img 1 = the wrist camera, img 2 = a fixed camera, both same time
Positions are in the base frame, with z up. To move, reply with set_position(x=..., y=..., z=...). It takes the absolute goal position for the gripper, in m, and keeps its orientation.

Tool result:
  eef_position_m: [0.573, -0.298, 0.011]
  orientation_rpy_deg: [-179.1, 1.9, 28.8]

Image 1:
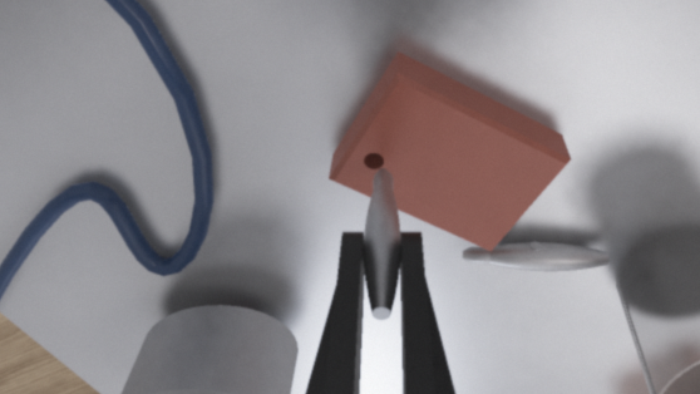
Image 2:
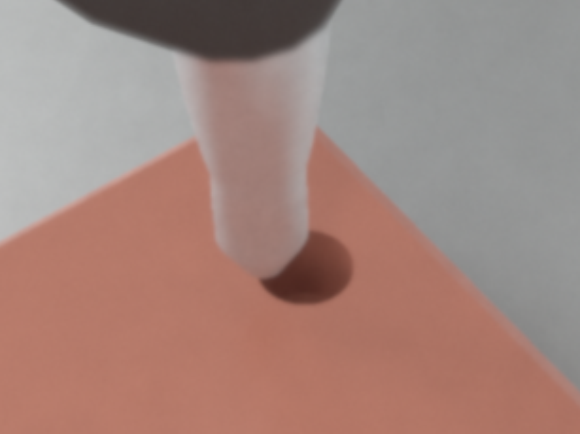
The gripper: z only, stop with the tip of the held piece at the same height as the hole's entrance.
set_position(x=0.573, y=-0.298, z=0.008)
